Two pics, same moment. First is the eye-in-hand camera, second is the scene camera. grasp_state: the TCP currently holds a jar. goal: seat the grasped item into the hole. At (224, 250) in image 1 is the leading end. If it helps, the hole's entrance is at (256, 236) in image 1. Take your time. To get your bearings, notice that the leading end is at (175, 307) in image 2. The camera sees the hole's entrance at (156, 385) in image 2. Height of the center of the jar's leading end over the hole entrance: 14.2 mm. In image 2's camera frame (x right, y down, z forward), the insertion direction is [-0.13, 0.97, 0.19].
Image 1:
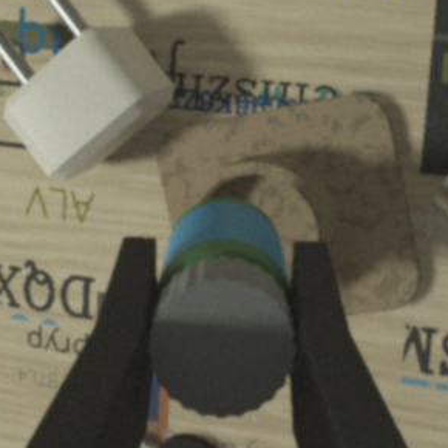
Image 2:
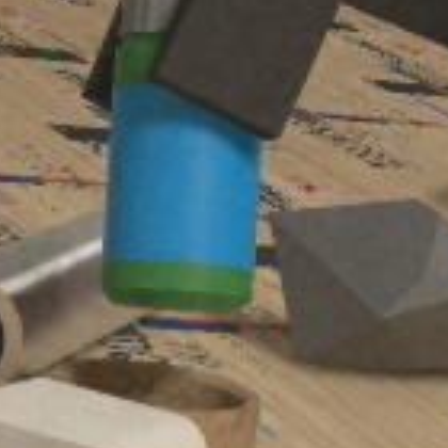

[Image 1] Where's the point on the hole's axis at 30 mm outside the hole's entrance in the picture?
(219, 271)

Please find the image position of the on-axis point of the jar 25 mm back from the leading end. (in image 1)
(223, 287)

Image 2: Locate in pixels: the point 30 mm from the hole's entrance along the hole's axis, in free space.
(181, 208)

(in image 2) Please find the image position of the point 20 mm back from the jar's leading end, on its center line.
(183, 185)

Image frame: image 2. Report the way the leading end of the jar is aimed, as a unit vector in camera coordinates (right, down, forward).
[-0.07, 0.99, -0.08]

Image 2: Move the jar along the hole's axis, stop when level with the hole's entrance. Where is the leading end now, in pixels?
(163, 390)

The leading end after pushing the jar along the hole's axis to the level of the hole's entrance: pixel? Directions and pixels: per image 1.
(241, 235)

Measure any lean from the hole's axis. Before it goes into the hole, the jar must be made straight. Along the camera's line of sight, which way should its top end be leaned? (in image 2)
Toward the camera

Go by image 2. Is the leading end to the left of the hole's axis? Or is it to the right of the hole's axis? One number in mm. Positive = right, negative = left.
1

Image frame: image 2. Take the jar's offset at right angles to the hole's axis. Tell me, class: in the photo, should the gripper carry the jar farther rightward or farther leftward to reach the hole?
It should carry it farther leftward.

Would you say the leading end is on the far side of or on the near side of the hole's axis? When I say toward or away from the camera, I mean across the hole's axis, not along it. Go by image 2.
near side

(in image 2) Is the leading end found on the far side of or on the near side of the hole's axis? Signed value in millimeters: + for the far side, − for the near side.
-3
